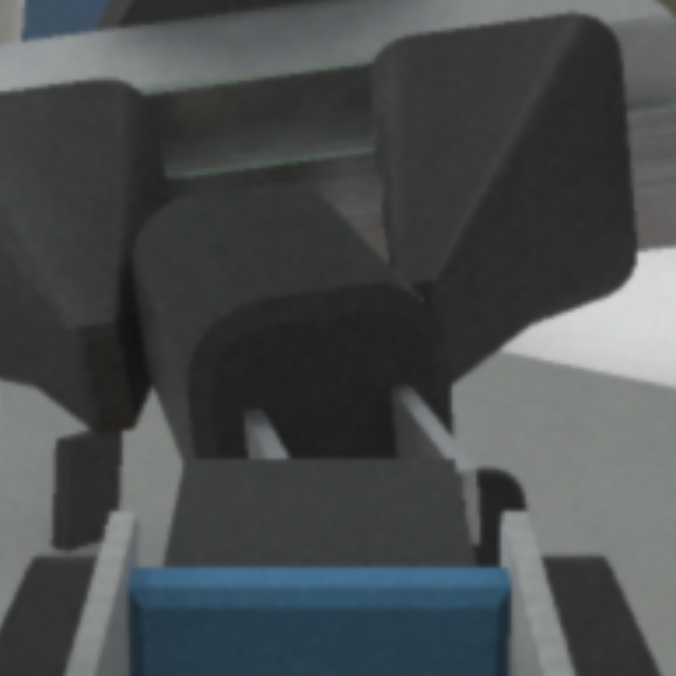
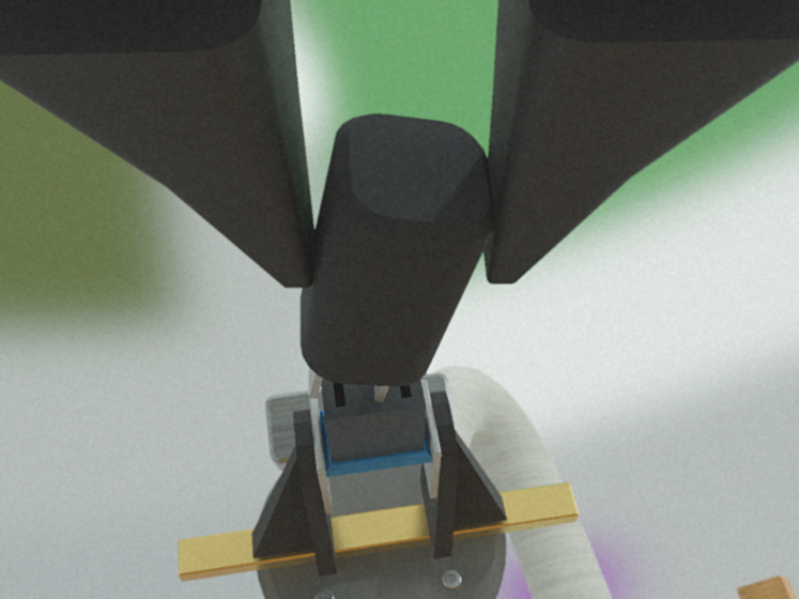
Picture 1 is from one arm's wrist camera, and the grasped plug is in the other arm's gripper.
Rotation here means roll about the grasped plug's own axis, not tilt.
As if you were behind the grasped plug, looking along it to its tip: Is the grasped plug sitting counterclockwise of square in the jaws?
Yes
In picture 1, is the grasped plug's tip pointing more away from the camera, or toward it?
Toward
